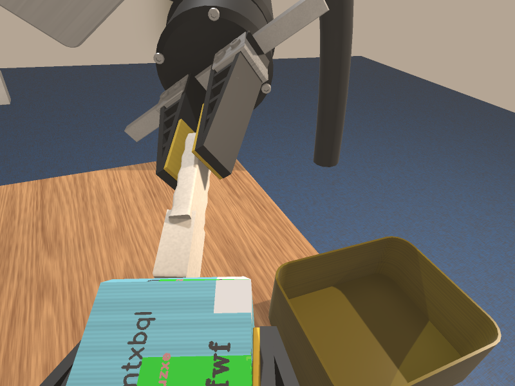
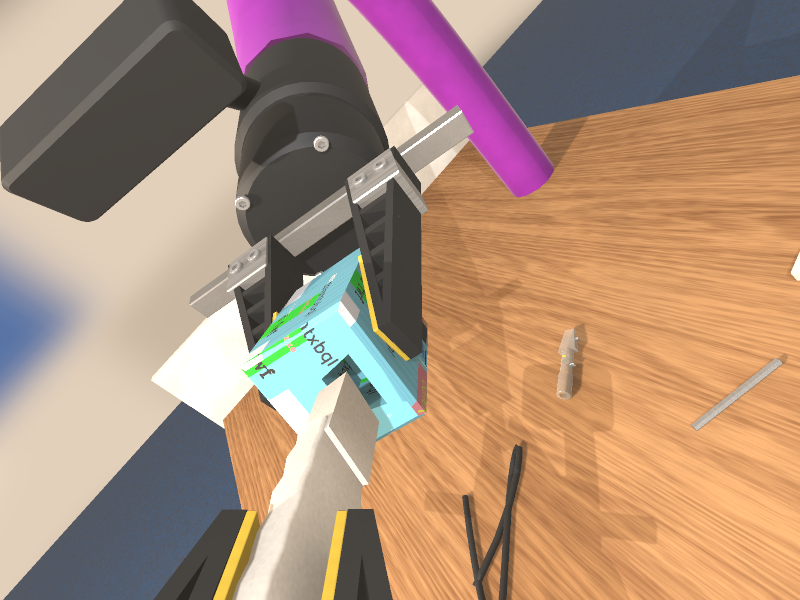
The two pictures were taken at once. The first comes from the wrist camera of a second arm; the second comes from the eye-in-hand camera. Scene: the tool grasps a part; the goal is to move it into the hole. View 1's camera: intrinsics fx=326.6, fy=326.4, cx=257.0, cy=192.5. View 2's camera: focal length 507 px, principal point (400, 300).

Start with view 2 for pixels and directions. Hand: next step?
Twist the part 6° counterclockwise, as seen from its back end. Then guide it straight in.
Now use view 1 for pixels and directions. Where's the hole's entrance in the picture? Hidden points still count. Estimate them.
(173, 312)
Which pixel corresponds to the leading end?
(176, 287)
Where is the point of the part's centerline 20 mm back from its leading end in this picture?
(187, 223)
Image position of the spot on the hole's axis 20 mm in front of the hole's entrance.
(184, 241)
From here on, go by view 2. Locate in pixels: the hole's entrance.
(352, 388)
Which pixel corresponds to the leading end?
(347, 402)
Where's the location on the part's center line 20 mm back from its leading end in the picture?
(330, 463)
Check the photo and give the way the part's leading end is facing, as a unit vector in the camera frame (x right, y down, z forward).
[0.06, -0.35, 0.94]
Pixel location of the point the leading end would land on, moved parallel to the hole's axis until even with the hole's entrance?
(351, 388)
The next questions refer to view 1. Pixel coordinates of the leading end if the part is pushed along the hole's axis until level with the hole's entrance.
(172, 312)
